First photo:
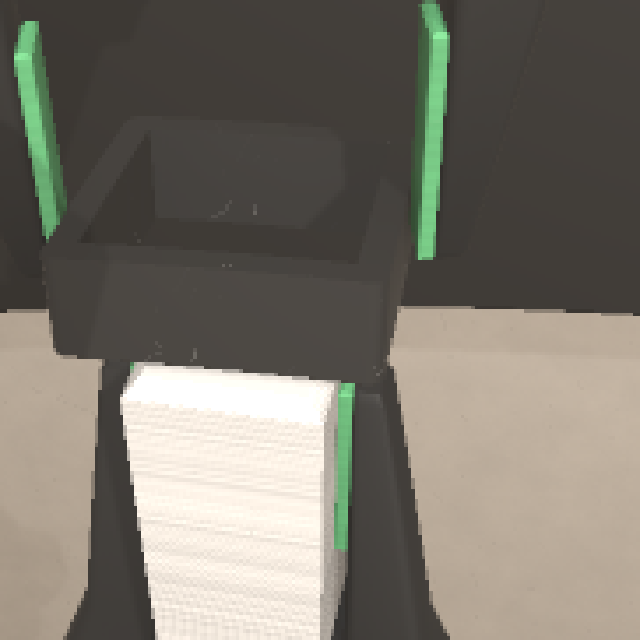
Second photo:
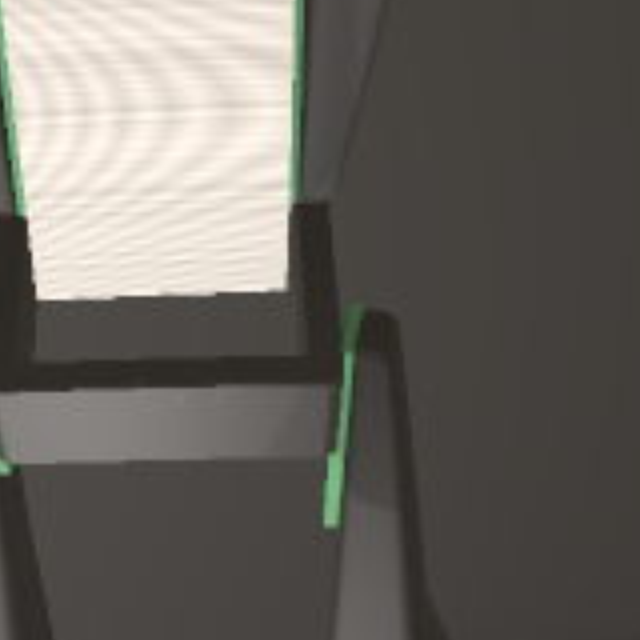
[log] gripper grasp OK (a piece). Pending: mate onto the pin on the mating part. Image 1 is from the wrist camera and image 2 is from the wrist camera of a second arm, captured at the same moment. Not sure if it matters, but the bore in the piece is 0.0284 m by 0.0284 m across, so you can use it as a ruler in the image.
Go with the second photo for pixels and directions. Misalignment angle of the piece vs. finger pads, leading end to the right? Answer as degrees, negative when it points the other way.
1
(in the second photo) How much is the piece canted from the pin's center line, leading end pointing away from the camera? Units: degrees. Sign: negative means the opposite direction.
-8
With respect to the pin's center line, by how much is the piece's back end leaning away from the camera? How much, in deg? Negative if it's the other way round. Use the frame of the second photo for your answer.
8
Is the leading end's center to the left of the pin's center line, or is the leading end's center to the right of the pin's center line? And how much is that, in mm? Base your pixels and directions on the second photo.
Right, 0.1 mm
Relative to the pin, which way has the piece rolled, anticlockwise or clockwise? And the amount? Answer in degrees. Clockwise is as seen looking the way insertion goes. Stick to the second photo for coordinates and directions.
Anticlockwise, 2°
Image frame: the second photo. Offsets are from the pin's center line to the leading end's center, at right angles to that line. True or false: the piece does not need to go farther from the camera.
True
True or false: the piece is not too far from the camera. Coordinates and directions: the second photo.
False
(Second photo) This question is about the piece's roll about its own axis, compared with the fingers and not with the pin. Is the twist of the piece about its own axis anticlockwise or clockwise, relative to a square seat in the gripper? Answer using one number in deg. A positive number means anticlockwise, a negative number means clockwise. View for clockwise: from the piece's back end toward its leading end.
-13
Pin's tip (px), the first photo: (243, 331)
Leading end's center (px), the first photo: (246, 283)
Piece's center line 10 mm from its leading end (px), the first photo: (244, 207)
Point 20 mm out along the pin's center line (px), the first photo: (235, 189)
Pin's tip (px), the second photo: (158, 232)
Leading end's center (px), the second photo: (160, 251)
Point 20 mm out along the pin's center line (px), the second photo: (165, 374)
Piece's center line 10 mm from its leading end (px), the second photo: (164, 313)
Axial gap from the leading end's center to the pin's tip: 4.8 mm
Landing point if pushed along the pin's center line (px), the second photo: (159, 214)
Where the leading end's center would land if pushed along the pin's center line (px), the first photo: (247, 315)
